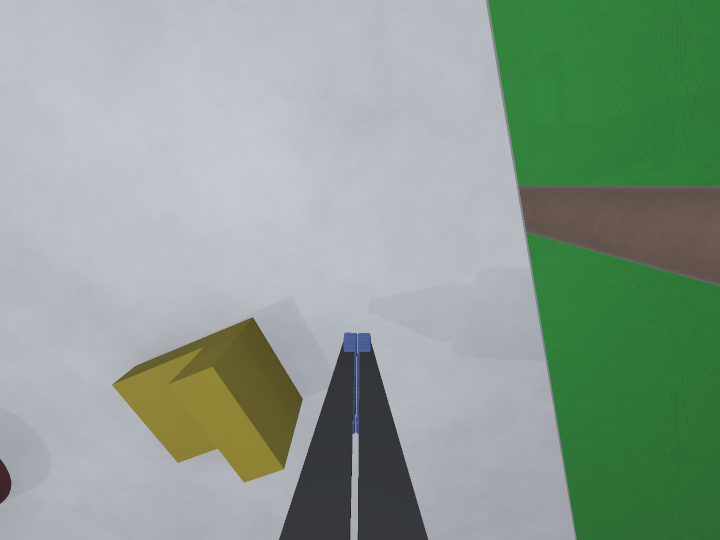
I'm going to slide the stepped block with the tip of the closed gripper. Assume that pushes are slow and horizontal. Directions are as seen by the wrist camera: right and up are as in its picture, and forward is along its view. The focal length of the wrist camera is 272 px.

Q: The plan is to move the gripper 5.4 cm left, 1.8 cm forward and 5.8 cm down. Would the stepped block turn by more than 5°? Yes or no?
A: Yes

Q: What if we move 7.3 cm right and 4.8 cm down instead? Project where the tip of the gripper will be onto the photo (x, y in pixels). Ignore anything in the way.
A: (514, 440)

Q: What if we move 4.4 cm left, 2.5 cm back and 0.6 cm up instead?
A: (237, 340)

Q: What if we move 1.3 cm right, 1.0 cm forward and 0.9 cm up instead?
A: (384, 315)

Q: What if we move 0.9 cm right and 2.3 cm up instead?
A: (376, 288)
